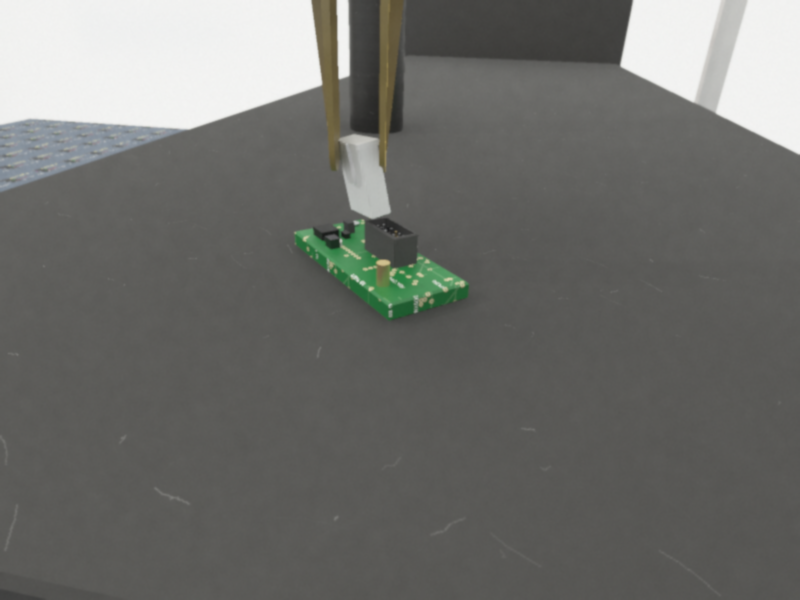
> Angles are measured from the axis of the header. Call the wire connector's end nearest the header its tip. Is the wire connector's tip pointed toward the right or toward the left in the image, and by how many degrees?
Toward the right, 11°
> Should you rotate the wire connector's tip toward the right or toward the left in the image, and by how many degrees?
Toward the left, 11°
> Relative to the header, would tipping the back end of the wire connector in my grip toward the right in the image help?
Yes
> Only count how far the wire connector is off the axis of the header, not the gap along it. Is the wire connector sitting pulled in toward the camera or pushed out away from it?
Pushed out away from the camera, 5.2 mm.
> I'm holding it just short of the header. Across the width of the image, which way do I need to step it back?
To the right.
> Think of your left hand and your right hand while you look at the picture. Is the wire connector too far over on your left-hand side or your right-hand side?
It's too far over on the left-hand side.
